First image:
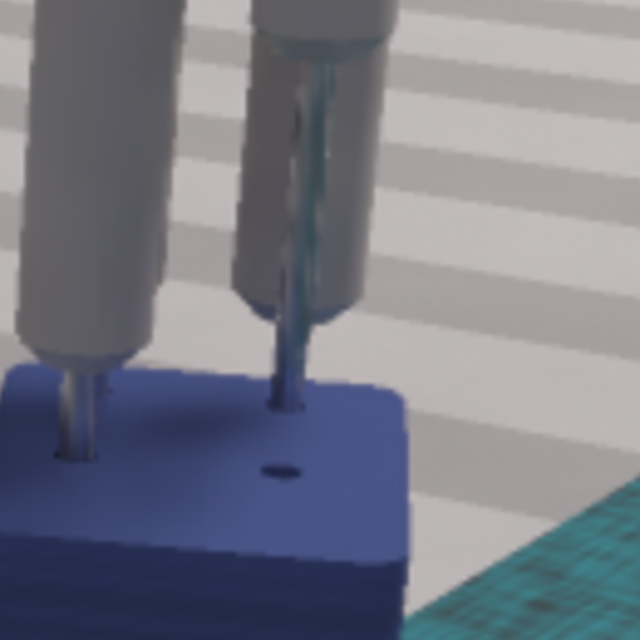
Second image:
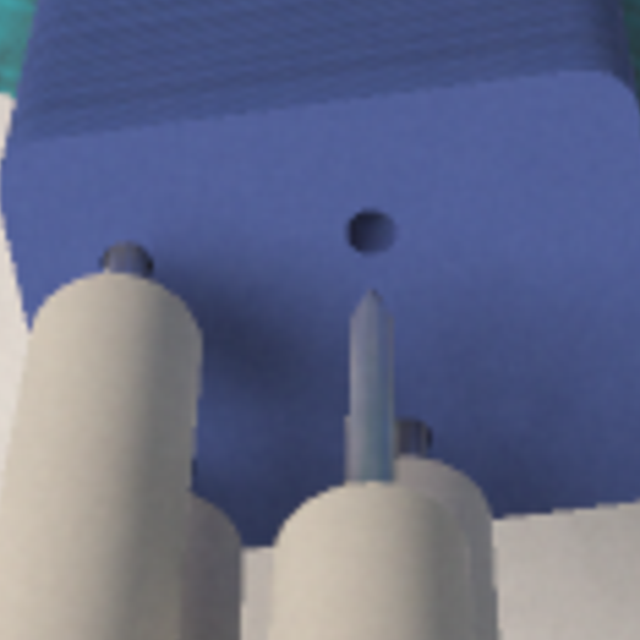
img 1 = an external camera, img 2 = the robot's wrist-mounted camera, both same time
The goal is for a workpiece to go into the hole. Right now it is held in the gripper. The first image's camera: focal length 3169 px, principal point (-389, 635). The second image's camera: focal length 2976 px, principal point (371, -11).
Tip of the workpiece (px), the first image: (288, 387)
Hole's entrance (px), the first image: (280, 471)
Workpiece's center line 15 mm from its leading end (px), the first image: (307, 182)
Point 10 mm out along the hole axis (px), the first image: (293, 339)
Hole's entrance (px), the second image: (371, 232)
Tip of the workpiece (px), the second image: (371, 289)
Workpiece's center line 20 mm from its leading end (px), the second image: (371, 493)
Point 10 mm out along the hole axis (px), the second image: (372, 322)
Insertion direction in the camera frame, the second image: [0.00, -0.43, 0.90]
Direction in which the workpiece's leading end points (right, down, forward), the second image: [0.00, -0.43, 0.90]
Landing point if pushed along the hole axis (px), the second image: (371, 233)
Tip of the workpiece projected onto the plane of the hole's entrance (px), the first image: (280, 471)

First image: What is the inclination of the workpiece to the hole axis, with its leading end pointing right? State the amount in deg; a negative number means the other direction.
0
